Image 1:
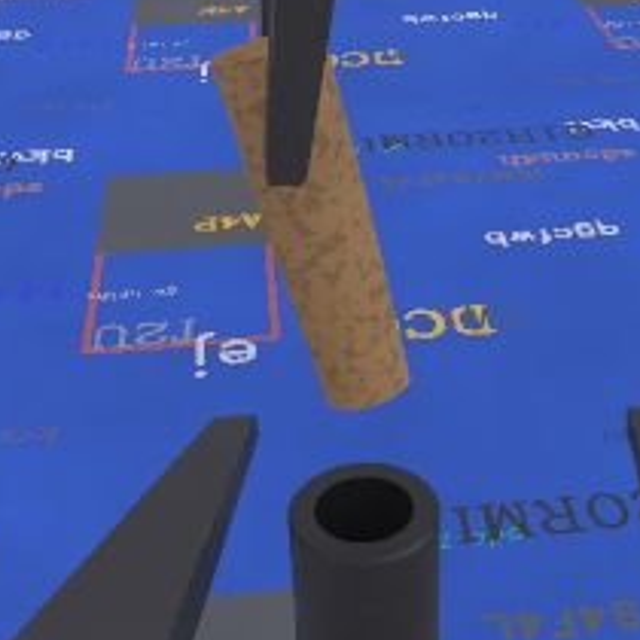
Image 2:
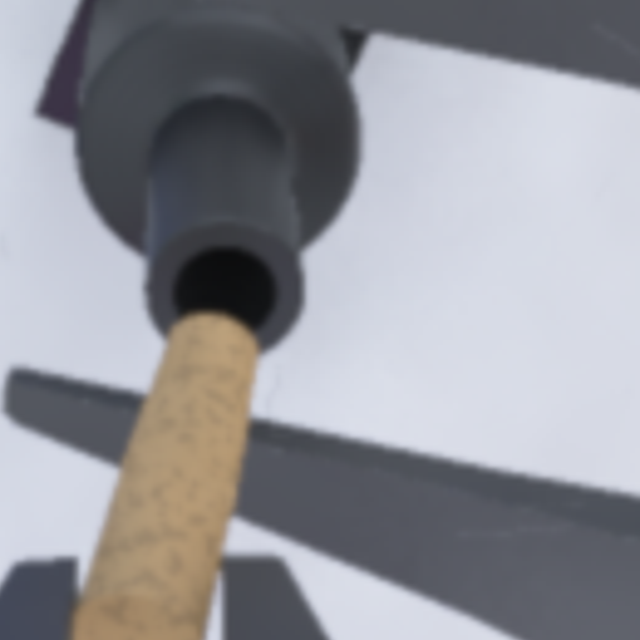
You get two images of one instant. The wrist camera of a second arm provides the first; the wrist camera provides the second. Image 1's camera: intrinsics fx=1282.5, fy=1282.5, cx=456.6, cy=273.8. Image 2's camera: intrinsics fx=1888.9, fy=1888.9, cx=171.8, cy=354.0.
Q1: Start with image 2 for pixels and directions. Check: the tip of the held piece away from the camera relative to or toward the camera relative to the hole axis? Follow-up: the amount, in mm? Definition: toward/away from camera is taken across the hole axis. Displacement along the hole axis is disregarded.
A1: Toward, 1.0 mm

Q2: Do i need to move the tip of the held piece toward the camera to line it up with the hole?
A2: No

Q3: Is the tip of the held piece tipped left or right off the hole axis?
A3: Right

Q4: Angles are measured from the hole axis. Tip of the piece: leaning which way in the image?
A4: Right

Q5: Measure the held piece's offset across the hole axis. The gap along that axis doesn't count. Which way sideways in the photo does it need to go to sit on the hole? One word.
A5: right

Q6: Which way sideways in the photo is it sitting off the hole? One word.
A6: left

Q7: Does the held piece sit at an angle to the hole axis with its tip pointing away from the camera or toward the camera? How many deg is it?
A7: Toward, 13 degrees

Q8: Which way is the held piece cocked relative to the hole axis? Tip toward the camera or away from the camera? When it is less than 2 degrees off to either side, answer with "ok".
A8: Toward
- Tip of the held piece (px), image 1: [368, 387]
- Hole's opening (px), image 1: [364, 508]
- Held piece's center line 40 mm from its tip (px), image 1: [268, 49]
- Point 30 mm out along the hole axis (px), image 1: [357, 294]
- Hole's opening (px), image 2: [224, 293]
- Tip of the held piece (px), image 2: [212, 352]
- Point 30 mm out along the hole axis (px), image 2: [230, 423]
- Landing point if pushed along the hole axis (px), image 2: [210, 285]
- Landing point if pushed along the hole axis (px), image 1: [371, 499]

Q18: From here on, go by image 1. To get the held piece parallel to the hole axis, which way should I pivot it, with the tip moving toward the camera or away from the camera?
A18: Away

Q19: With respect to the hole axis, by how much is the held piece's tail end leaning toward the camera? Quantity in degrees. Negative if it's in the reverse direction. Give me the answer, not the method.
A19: -10
